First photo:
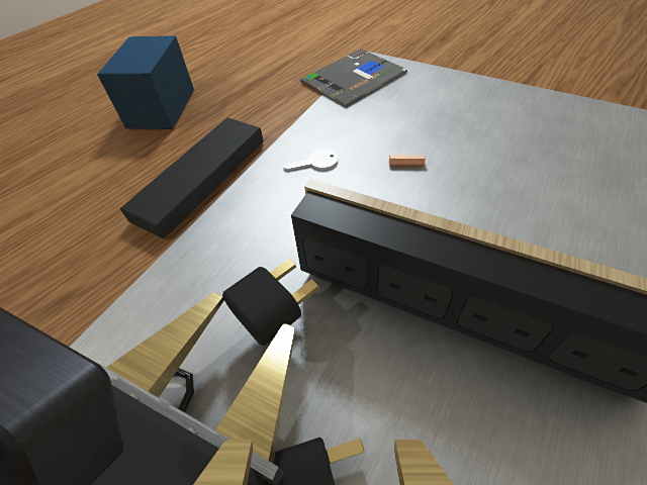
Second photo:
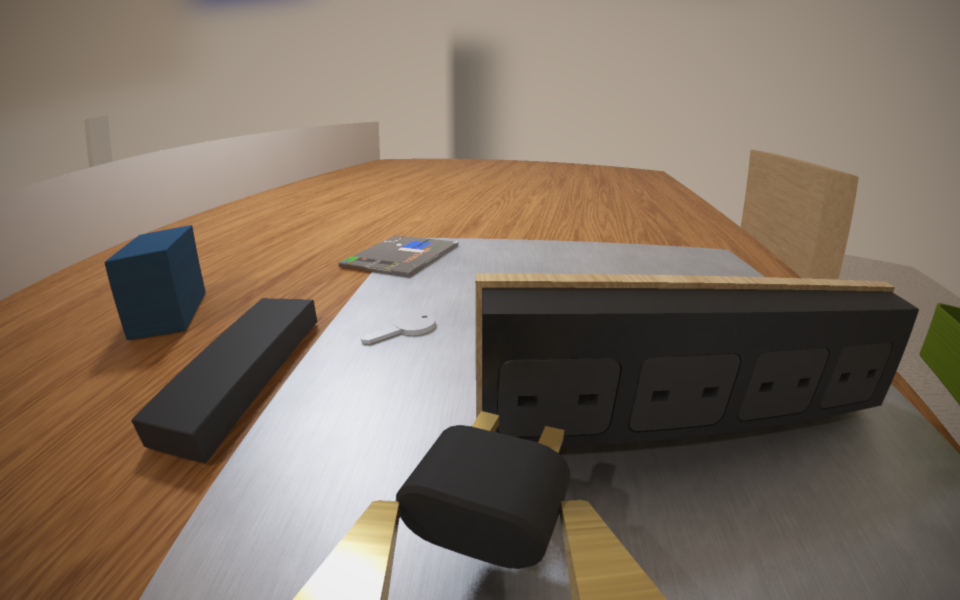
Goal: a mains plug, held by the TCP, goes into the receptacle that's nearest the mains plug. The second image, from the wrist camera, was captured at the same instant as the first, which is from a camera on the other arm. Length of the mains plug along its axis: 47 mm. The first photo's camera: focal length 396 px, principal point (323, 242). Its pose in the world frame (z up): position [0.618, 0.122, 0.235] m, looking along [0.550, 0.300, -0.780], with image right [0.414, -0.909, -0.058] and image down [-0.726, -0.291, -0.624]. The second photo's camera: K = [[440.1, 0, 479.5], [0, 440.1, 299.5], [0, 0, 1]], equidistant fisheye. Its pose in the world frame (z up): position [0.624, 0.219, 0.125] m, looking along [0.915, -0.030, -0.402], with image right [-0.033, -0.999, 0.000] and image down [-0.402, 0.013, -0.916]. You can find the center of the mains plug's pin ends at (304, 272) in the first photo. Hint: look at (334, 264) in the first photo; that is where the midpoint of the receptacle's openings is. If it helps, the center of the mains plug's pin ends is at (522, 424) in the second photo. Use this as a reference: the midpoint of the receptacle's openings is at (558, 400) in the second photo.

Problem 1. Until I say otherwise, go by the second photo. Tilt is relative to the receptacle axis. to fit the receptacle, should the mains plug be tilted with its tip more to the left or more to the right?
left

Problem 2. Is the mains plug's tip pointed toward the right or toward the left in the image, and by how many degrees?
Toward the right, 21.3°

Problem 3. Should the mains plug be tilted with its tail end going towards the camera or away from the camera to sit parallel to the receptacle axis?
Away

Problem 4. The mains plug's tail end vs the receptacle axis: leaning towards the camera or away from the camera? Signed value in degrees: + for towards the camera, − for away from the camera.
5.3

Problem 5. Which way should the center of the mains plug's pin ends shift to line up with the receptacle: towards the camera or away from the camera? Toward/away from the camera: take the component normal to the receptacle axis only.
Away

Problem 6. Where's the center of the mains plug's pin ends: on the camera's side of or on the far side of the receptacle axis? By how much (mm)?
Camera's side, 4.1 mm
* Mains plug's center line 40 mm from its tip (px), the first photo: (251, 312)
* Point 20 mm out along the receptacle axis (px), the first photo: (320, 289)
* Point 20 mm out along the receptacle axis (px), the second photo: (567, 437)
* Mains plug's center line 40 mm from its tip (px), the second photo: (475, 513)
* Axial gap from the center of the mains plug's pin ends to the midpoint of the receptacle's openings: 14.1 mm
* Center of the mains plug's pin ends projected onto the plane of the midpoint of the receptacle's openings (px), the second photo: (518, 399)
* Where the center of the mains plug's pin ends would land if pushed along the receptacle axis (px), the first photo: (314, 256)

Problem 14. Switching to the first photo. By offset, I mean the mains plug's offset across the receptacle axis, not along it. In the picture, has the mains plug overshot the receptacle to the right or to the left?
It has overshot to the left.
